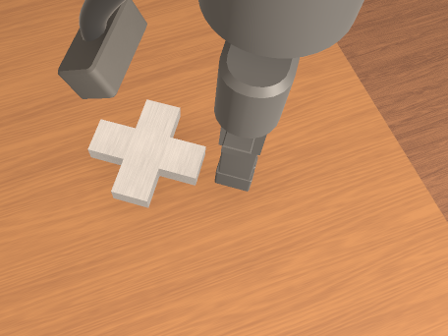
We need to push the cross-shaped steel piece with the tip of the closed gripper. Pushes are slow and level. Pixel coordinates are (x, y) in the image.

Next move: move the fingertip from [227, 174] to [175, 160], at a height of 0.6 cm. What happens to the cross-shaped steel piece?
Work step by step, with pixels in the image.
In the image, it goes mostly left.
The center of mass is at [147, 152].
The push's line passes through the center of mass.
Pushing left, through the center of mass, slides it with almost no turn.
Answer: It slides along with almost no turn.
